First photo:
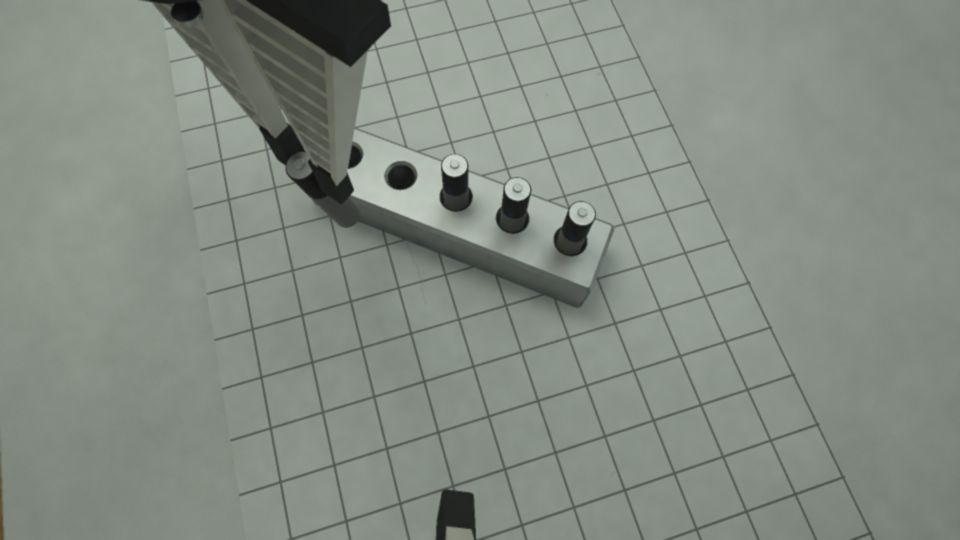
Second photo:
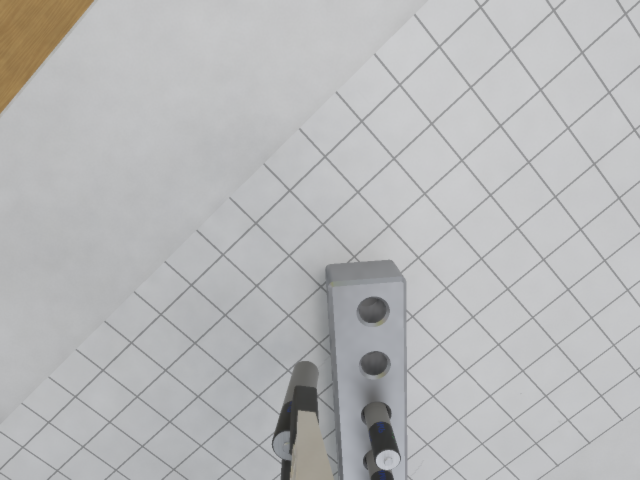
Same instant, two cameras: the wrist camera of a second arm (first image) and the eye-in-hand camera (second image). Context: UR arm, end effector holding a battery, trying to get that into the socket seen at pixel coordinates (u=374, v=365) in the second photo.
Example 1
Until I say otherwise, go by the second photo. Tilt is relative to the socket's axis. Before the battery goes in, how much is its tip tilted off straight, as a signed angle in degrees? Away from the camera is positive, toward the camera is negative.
+7°
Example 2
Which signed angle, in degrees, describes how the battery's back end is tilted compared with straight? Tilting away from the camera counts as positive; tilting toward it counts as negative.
-7°
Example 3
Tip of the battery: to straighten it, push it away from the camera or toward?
Toward
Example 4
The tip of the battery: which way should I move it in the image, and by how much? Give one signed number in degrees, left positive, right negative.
6°
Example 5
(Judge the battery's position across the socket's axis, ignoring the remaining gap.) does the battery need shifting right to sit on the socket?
yes
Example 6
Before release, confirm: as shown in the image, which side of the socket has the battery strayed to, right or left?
Left
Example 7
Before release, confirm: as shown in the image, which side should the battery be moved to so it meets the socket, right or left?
Right
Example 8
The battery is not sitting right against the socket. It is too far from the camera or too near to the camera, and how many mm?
Too near to the camera, by 10.1 mm.
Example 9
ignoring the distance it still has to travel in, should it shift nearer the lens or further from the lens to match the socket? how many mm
further from the lens, 10.1 mm
